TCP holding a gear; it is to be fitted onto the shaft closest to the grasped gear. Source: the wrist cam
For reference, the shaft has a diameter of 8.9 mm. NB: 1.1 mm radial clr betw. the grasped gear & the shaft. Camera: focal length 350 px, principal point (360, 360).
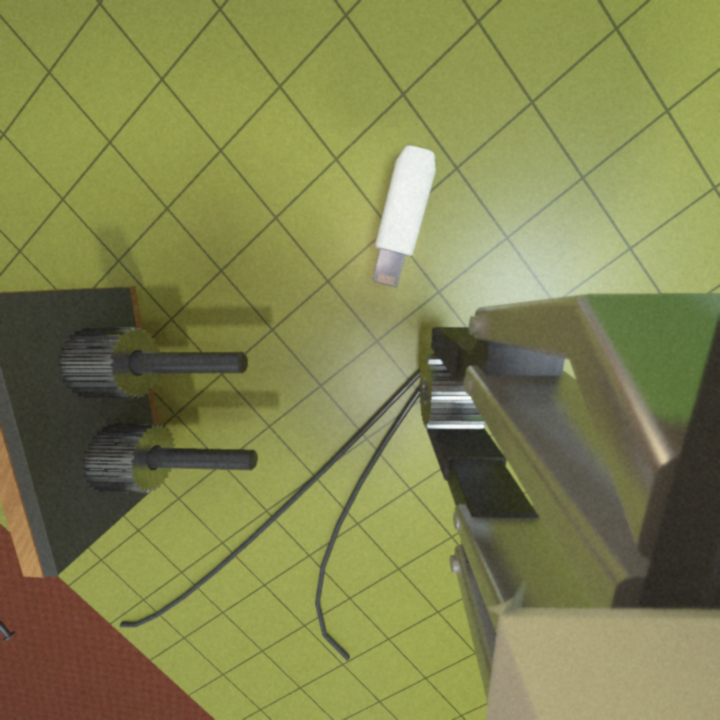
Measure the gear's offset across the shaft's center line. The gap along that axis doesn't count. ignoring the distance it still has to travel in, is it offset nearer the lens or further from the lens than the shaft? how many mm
further from the lens, 4.2 mm
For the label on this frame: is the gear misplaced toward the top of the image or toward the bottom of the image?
Bottom
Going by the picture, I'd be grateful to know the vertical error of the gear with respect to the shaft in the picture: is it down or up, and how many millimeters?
Down, 11.2 mm
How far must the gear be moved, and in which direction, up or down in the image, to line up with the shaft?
11.2 mm up
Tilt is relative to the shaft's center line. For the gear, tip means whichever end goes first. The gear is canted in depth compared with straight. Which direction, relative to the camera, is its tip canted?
Toward the camera
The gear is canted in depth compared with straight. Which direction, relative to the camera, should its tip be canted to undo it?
Away from the camera
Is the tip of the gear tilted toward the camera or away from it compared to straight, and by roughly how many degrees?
Toward the camera, 4°
